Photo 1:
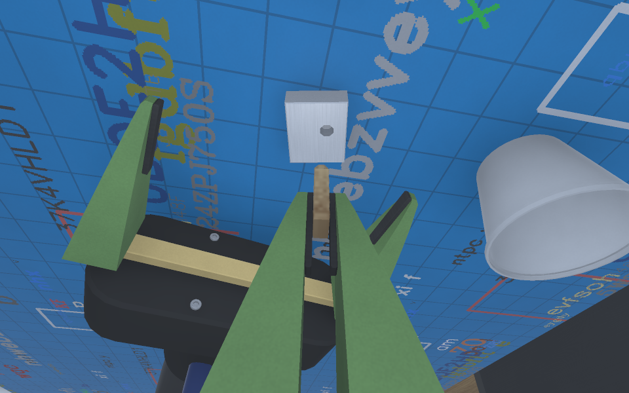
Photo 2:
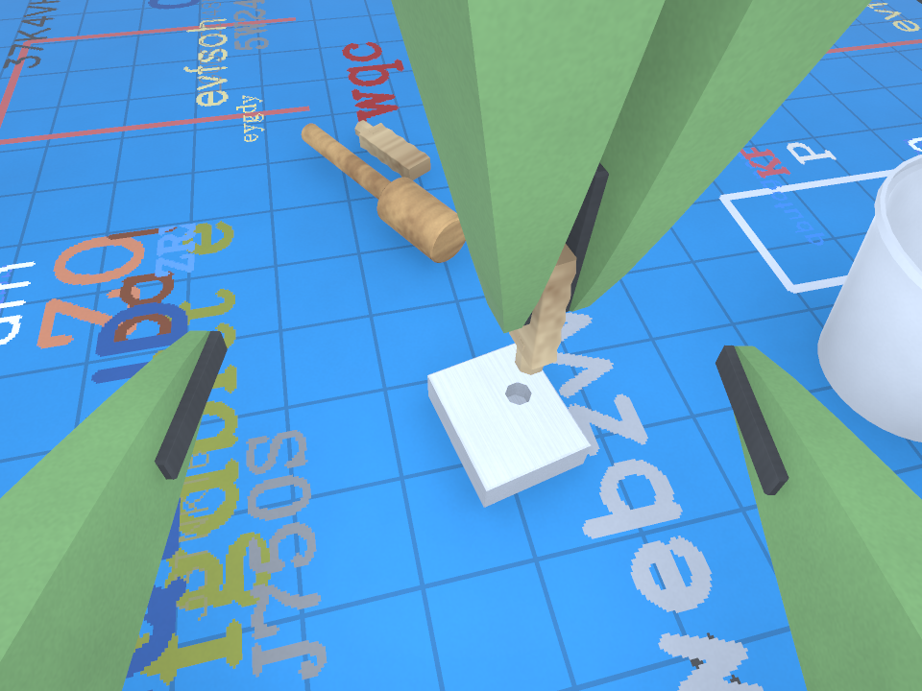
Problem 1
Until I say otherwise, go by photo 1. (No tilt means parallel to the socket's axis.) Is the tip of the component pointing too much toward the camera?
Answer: No

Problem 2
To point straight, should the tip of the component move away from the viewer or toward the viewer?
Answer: toward

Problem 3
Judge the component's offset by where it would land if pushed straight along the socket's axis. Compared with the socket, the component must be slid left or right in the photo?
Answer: Right

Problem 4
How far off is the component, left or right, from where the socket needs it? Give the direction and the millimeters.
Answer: 2.5 mm left

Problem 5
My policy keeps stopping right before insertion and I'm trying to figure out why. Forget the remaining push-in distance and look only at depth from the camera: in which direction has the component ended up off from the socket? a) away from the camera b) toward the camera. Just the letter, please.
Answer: a

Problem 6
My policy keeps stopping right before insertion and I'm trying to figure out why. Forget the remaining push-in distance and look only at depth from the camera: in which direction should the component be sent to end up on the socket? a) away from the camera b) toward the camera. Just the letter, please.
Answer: b
